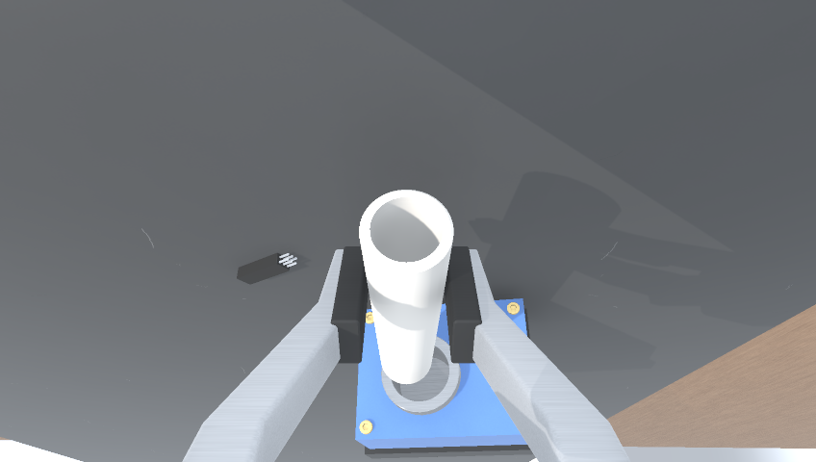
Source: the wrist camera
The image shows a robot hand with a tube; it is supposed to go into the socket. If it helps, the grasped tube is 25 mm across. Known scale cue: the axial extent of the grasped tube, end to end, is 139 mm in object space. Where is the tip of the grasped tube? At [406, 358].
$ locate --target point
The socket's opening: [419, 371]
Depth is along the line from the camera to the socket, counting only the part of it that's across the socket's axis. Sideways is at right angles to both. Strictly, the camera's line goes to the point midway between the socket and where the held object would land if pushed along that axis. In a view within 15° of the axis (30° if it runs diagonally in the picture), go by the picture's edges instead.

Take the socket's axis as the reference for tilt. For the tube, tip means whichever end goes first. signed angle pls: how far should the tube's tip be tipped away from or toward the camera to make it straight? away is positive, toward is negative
-8°
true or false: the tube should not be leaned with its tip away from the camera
true
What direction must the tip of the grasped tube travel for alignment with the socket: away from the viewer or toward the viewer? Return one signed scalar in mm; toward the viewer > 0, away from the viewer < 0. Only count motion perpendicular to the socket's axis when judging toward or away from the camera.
6
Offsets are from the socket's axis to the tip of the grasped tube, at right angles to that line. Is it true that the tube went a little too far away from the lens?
Yes
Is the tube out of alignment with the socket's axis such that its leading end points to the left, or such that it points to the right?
Left
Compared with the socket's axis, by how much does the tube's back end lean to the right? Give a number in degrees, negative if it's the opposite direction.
7
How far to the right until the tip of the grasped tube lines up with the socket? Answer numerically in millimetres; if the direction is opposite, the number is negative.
2
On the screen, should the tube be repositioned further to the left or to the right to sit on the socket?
It should be repositioned further to the right.
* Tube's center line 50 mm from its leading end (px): [406, 328]
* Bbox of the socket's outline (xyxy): [390, 342, 449, 401]
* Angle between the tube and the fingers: 58°
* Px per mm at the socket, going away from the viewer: 2.0
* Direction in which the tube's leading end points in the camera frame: [0.00, 0.45, 0.89]
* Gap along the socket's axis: 8 mm
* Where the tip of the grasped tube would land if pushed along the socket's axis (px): [409, 363]
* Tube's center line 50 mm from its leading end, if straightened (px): [384, 322]
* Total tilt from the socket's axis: 11°
